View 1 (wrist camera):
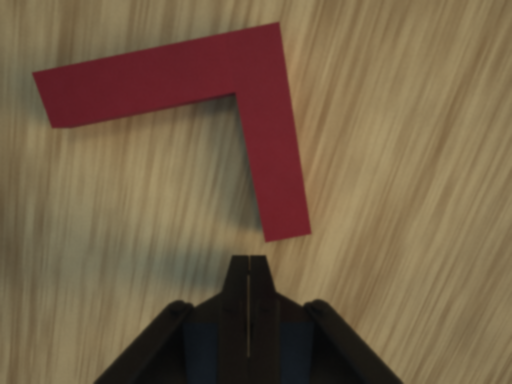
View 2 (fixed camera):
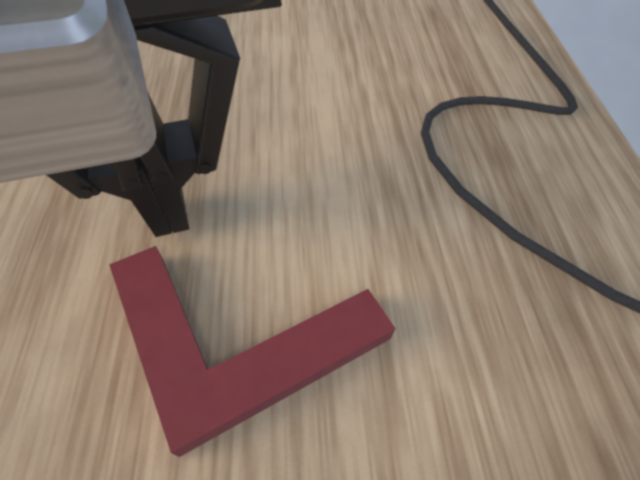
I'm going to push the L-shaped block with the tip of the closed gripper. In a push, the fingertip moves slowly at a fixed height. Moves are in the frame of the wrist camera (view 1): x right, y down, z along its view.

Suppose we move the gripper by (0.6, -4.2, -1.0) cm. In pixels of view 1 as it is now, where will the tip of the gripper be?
(264, 176)

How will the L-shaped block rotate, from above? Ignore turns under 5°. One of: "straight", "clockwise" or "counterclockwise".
counterclockwise
